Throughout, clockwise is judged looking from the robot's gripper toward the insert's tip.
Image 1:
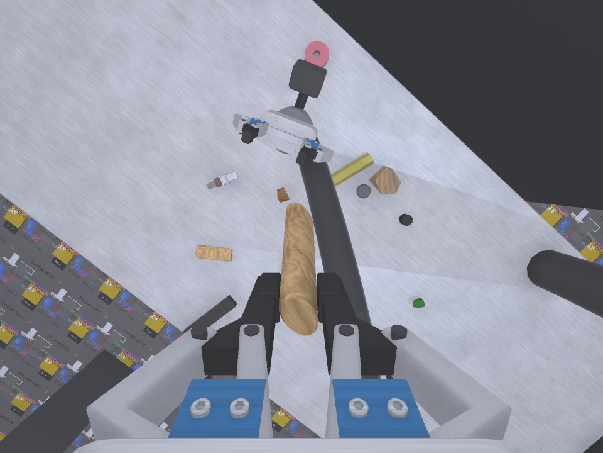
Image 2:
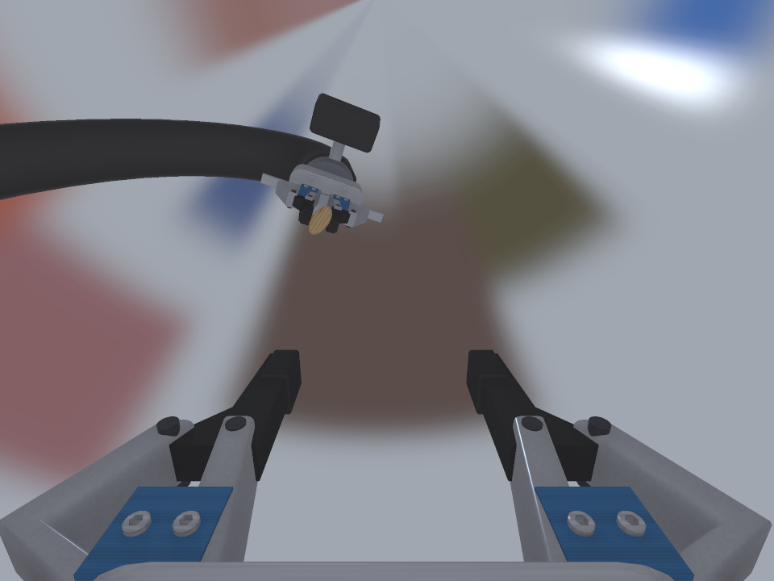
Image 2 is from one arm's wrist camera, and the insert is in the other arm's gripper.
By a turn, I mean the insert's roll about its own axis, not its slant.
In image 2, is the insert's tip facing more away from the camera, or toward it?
Toward
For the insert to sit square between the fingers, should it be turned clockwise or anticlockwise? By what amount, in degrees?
18.7° clockwise
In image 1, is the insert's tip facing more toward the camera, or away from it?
Away
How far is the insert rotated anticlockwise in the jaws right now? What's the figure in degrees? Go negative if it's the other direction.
18.7
